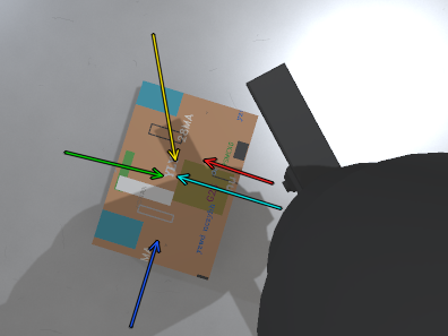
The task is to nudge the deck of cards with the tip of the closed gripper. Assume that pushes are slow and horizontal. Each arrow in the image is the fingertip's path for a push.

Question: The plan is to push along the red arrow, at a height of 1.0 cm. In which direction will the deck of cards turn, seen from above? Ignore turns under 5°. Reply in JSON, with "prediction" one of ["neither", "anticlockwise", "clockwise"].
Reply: {"prediction": "anticlockwise"}

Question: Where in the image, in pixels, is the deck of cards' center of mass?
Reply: [177, 177]

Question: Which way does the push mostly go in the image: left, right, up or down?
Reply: left

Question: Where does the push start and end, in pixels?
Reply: From [272, 183] to [205, 160]
